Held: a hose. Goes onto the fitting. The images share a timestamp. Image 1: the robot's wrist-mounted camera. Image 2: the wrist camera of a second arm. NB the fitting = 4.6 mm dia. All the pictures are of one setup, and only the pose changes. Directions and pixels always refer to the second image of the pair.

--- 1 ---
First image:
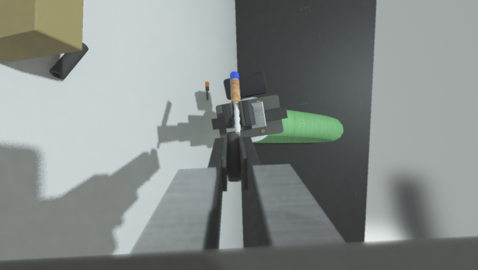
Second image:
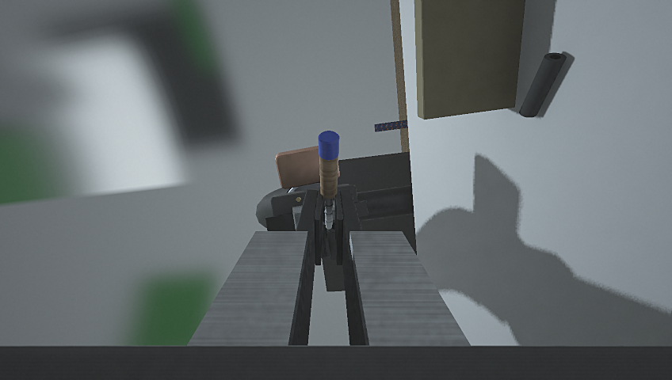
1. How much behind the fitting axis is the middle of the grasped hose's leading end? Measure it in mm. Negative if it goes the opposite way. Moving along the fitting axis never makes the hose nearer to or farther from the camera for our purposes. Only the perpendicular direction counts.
2.3
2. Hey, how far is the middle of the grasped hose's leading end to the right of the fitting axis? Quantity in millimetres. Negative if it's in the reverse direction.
3.7
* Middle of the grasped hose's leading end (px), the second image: (335, 225)
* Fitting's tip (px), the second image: (328, 226)
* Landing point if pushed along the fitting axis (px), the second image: (335, 223)

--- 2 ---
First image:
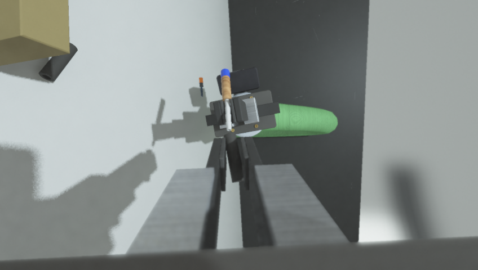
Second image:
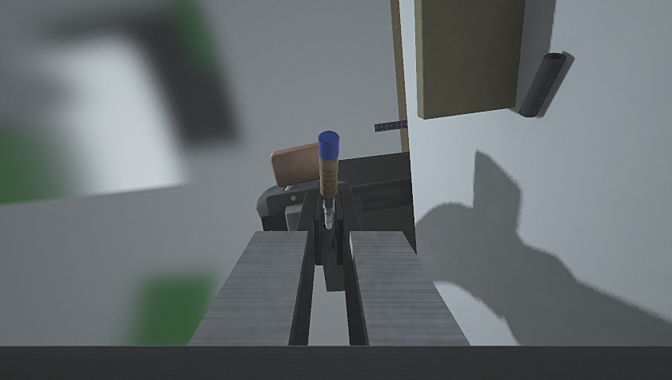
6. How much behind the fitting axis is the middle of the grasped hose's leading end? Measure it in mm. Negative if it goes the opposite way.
5.0
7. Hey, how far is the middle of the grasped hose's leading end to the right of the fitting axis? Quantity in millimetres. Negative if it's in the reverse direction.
-1.2
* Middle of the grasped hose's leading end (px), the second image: (326, 226)
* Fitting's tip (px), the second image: (328, 226)
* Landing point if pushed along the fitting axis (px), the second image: (326, 219)

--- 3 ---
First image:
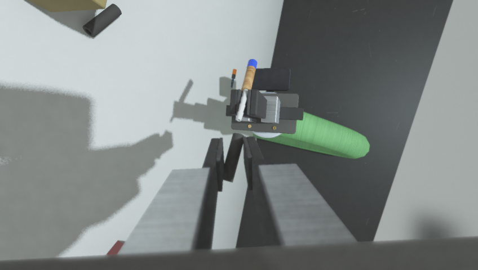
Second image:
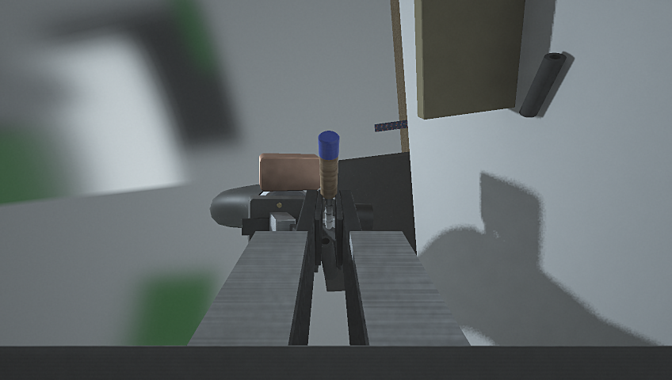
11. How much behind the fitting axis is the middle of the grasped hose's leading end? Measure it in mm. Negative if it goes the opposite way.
-2.9
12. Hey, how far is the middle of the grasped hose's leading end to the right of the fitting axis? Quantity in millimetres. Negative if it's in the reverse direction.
-2.0
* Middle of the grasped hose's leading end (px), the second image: (325, 241)
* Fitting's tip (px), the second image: (328, 226)
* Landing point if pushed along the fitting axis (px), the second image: (325, 230)

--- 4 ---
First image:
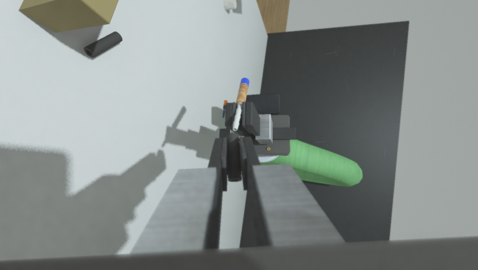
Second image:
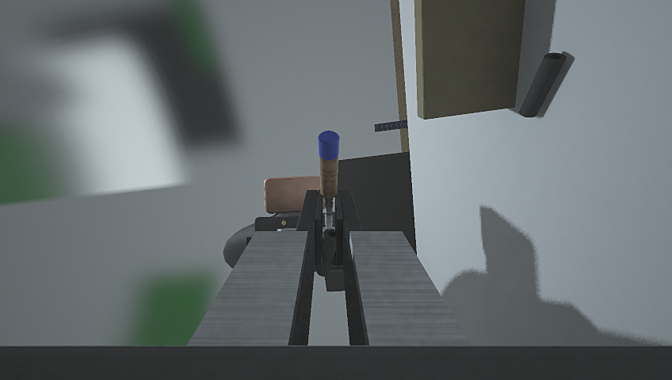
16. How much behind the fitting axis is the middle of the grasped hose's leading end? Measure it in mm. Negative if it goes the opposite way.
-2.5
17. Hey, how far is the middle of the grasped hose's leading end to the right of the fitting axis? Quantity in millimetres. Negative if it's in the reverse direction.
1.6
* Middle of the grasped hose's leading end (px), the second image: (331, 233)
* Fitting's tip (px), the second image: (328, 226)
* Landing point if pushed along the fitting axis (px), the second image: (331, 230)

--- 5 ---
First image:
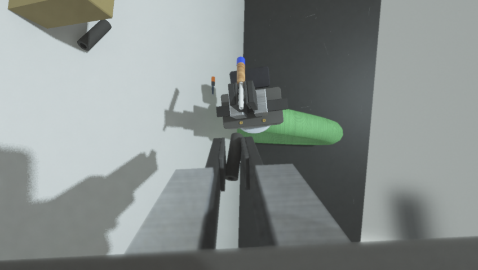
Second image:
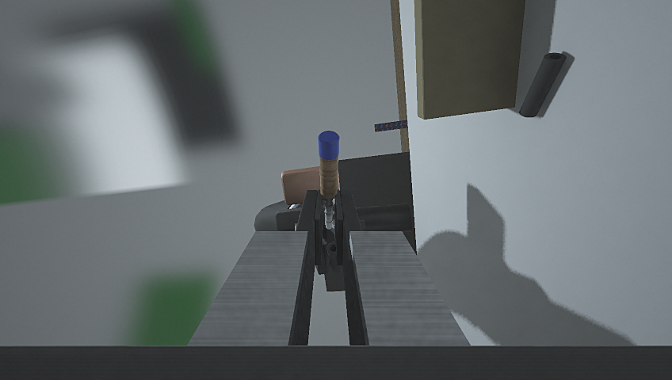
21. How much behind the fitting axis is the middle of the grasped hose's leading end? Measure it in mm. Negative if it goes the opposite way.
1.7
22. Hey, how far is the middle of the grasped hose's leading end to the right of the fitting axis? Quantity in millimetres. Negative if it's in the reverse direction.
3.1
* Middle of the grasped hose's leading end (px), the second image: (333, 248)
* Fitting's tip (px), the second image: (328, 226)
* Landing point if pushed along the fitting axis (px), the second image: (334, 224)

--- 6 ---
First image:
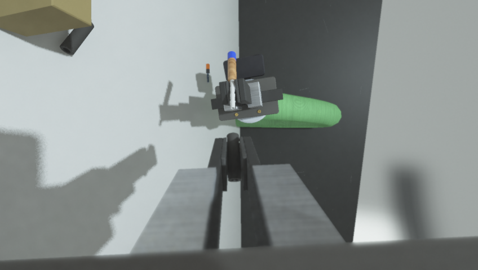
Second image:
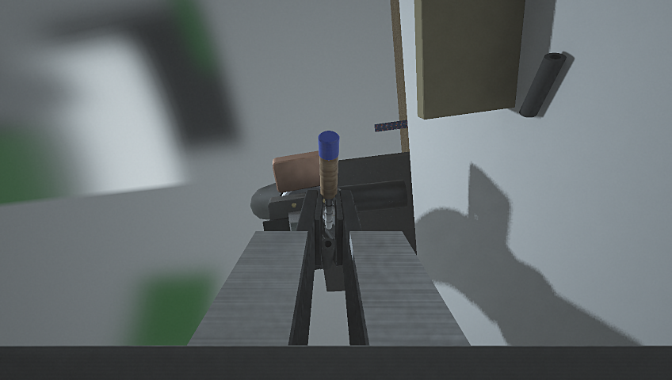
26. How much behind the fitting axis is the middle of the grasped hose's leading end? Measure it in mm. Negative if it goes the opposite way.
4.6
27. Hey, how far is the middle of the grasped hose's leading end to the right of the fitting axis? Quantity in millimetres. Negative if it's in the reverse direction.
-0.6
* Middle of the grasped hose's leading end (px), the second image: (327, 243)
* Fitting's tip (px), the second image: (328, 226)
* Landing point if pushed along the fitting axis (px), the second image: (327, 220)
